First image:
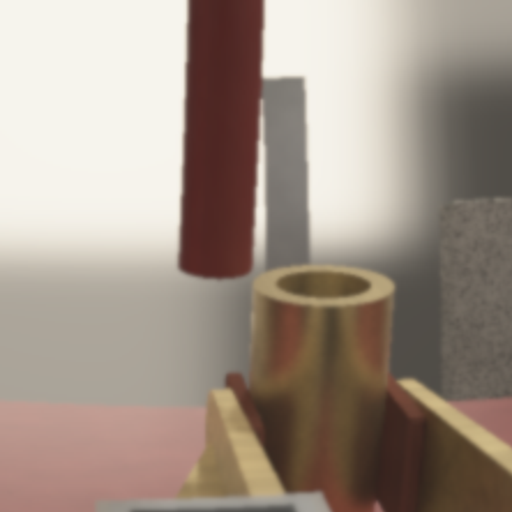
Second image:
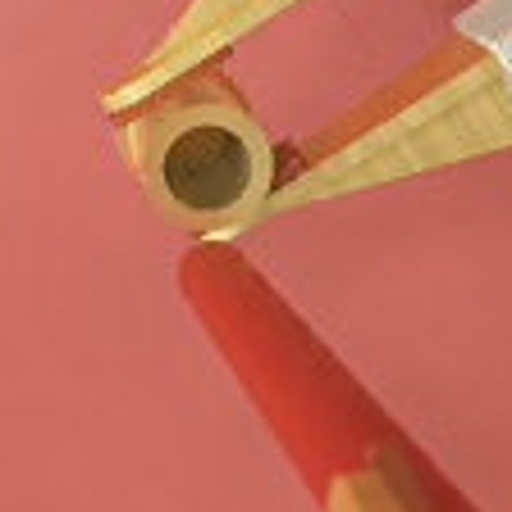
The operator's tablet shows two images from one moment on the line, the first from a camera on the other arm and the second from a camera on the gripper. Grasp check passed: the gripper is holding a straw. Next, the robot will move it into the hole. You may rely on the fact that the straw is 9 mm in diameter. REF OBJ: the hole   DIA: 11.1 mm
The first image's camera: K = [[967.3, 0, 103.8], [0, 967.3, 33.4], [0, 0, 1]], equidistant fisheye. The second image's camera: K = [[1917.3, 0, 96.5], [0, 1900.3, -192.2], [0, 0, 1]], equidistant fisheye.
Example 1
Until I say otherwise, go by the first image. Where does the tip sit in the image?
(215, 267)

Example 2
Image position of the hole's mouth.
(323, 284)

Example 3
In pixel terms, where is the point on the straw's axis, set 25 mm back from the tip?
(224, 58)

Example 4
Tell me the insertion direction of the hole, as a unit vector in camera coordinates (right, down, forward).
[0.00, 1.00, 0.03]

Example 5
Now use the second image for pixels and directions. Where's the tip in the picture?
(212, 274)

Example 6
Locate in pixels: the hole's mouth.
(207, 168)

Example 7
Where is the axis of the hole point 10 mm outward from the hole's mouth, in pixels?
(215, 182)

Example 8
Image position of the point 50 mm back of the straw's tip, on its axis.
(279, 361)

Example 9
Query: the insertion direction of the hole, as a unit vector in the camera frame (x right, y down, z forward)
[-0.04, 0.02, 1.00]

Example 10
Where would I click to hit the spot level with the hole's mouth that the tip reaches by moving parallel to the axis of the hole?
(212, 274)

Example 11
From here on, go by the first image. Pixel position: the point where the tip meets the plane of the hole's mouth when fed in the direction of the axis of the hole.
(215, 270)

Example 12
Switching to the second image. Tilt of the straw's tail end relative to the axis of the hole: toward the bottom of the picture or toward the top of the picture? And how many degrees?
up, 3°

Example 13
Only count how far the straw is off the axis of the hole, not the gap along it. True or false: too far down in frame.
True

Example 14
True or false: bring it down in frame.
False

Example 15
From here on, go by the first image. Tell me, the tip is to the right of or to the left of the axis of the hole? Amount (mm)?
left, 12.7 mm
